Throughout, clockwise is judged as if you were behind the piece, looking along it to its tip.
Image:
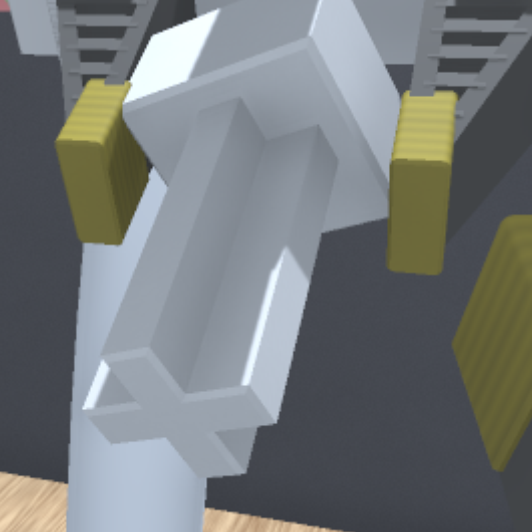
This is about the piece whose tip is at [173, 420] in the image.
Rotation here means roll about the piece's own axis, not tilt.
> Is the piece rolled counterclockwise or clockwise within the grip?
clockwise
